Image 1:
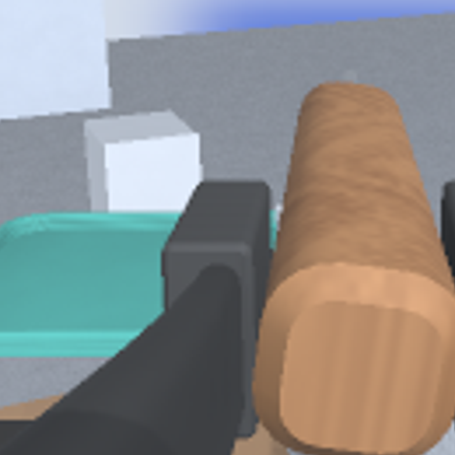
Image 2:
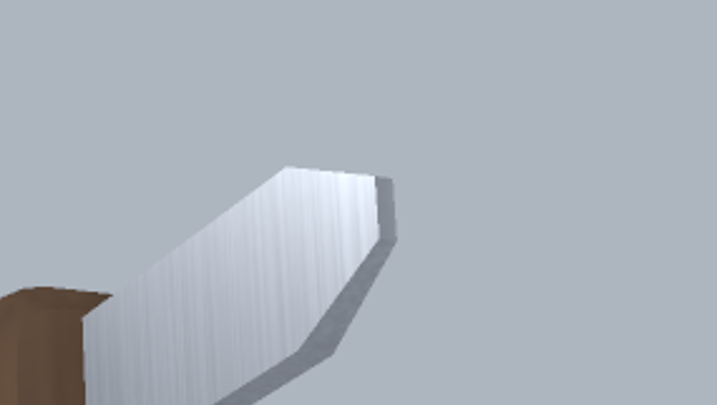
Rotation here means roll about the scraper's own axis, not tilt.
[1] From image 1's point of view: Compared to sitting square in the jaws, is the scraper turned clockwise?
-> Yes

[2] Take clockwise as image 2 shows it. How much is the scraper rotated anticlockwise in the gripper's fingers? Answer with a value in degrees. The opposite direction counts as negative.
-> 8

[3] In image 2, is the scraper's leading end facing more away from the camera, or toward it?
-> Toward
